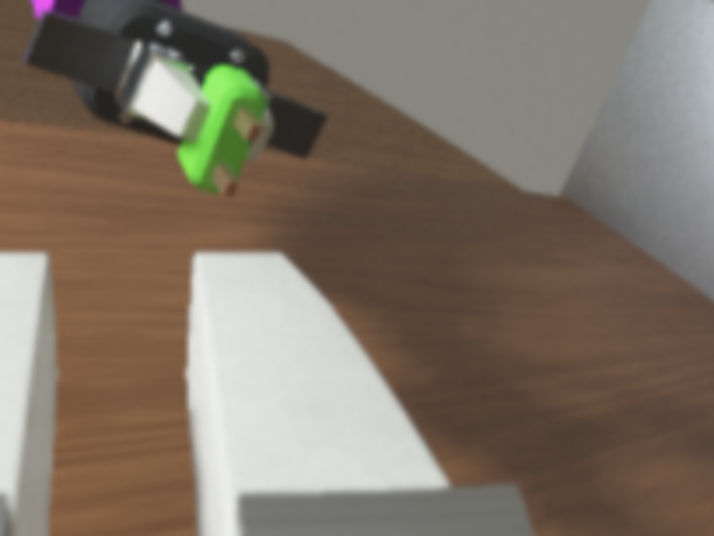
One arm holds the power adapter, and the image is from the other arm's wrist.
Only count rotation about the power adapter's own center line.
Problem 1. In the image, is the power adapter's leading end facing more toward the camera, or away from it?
Toward
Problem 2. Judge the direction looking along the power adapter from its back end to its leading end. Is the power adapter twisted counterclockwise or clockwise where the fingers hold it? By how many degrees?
Clockwise, 5°
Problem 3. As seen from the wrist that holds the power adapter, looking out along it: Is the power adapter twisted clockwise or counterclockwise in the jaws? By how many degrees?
Clockwise, 5°
